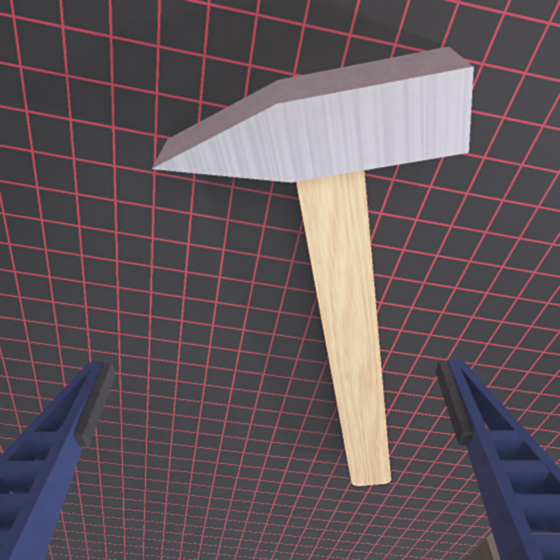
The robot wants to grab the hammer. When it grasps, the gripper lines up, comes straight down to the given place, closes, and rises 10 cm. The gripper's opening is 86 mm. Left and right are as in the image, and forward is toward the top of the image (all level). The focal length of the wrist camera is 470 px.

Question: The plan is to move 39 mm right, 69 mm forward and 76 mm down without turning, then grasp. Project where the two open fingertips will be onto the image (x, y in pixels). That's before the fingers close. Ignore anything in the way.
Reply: (265, 30) and (550, 22)

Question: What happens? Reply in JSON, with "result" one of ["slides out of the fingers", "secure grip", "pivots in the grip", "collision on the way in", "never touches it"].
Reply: {"result": "never touches it"}

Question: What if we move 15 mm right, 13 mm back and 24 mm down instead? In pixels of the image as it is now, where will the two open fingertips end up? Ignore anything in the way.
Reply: (190, 339) and (457, 337)

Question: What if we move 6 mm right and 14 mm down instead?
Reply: (147, 331) and (443, 329)

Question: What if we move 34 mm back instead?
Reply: (137, 441) and (413, 440)

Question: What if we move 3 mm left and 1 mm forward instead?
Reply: (100, 364) and (423, 362)
